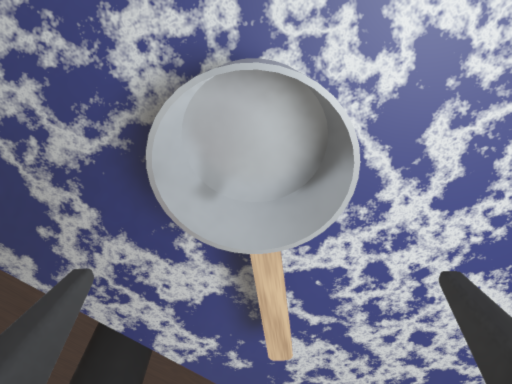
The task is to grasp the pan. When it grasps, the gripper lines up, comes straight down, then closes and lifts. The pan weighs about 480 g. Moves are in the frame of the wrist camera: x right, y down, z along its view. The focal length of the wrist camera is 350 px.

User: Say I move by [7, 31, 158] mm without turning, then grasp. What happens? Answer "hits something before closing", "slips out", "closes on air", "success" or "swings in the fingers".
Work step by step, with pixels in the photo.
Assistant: Open fingertips: [197, 265] and [340, 266]
Their height above the table: 42 mm
Way in: clear.
The fingers overlap it by 8 mm from their tips.
Width at the pads: 22 mm
Once gripped, the pads press on it about 5° from head-on.
Weight: about 480 g
Center of mass: [255, 163], 77 mm horizontally from the middle of where it's gripped
That's more twist than the pads can resist.
Answer: swings in the fingers

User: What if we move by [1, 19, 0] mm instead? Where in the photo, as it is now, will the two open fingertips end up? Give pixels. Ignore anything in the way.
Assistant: [95, 332] and [442, 336]

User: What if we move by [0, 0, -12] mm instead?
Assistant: [73, 283] and [462, 286]

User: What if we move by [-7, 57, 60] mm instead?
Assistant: [136, 360] and [361, 363]

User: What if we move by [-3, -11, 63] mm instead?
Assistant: [145, 223] and [365, 223]

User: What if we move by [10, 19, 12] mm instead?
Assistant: [137, 319] and [449, 322]
